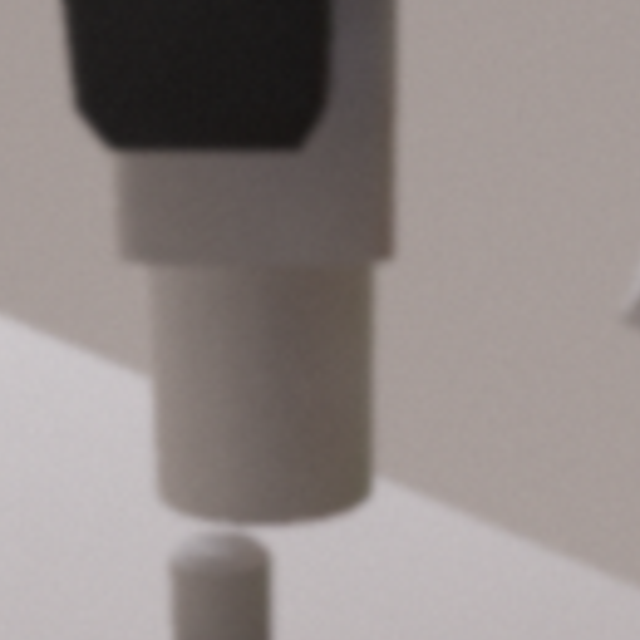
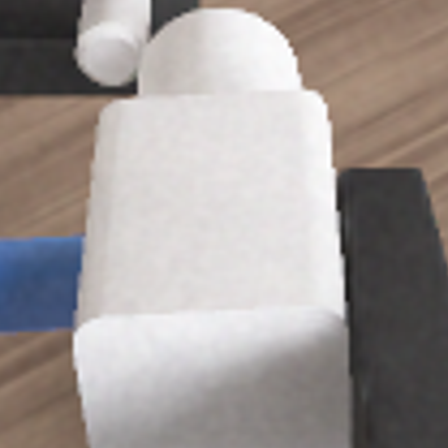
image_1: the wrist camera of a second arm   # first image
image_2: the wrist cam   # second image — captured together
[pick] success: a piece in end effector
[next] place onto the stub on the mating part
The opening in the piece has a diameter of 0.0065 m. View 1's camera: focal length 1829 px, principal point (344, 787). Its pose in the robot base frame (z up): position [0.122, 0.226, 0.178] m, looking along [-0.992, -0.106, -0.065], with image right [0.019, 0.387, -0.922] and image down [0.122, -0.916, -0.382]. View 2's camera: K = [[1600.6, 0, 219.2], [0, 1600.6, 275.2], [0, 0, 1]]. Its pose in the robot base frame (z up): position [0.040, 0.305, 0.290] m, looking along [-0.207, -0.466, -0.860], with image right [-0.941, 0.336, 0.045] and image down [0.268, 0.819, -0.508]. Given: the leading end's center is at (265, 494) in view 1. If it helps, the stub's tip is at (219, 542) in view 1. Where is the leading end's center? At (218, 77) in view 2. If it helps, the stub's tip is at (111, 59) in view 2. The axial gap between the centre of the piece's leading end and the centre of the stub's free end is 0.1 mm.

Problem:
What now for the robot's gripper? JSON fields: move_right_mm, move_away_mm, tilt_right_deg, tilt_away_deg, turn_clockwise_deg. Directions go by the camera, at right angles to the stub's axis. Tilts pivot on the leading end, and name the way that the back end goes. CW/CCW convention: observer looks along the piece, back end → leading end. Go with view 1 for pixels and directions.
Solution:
{"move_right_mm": -2.8, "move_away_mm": -8.7, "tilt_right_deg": 0, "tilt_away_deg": 0, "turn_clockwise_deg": 0}
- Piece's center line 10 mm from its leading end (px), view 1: (262, 331)
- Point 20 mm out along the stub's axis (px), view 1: (208, 179)
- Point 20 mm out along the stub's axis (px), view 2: (95, 195)
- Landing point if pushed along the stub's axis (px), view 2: (218, 76)
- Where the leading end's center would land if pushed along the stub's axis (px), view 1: (265, 496)
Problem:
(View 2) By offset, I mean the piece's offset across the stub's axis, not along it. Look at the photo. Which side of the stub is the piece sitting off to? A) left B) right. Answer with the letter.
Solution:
B
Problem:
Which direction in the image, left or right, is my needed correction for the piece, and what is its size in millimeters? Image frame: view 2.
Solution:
Left, 9.1 mm
